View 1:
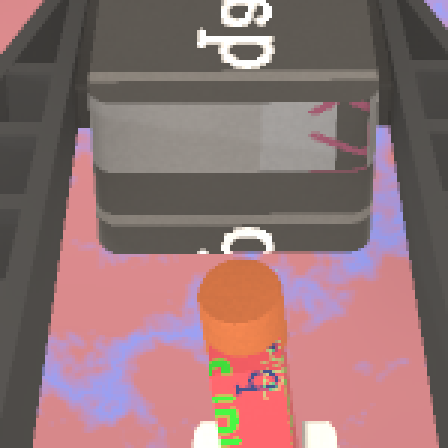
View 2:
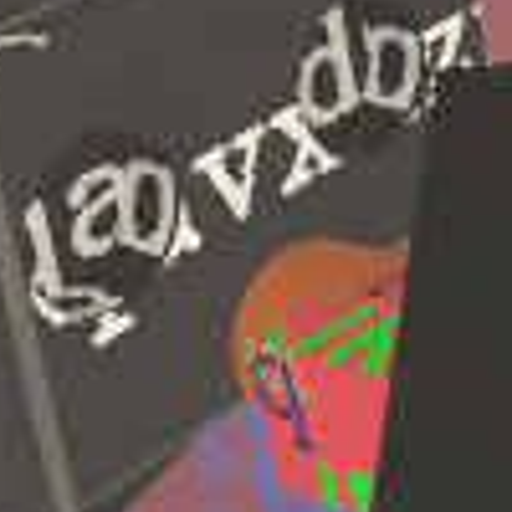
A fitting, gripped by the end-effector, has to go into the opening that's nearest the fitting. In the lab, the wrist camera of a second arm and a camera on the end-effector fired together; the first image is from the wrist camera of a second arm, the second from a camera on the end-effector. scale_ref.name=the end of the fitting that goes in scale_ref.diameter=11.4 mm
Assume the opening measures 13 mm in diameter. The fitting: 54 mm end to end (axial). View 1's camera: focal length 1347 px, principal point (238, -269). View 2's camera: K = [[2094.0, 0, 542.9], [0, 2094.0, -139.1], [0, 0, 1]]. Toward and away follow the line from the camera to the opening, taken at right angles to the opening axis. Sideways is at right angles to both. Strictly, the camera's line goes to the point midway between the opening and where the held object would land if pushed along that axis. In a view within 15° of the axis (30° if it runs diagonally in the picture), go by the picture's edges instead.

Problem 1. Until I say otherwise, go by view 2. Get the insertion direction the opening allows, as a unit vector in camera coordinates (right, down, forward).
[-0.76, -0.10, 0.64]
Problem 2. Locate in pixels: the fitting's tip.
(303, 330)
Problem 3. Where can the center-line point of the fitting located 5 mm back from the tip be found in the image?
(357, 345)
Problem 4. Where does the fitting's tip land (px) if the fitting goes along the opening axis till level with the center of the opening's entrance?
(117, 263)
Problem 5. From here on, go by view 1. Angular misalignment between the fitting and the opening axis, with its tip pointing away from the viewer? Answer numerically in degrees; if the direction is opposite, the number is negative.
1
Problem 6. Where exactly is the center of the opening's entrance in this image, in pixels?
(264, 190)
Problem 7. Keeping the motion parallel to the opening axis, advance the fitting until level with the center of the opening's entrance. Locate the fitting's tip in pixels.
(239, 189)
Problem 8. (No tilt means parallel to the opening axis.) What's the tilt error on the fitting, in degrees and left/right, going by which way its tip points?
6° left
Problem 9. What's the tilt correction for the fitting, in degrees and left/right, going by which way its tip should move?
6° right
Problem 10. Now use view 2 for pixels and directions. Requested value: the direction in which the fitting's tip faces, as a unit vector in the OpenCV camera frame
[-0.73, -0.02, 0.69]
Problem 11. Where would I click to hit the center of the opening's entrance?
(104, 221)
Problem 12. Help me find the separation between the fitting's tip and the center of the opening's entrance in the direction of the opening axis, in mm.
18 mm
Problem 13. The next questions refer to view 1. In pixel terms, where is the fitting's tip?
(239, 289)
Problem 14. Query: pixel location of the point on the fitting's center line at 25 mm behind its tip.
(257, 418)
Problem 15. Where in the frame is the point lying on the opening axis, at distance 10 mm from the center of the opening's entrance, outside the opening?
(264, 247)
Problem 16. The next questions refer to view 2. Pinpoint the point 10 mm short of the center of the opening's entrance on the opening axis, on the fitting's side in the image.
(203, 255)
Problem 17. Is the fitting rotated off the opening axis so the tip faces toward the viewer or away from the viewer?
Away
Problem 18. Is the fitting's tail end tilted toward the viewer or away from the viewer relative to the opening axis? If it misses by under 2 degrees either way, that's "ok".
Toward
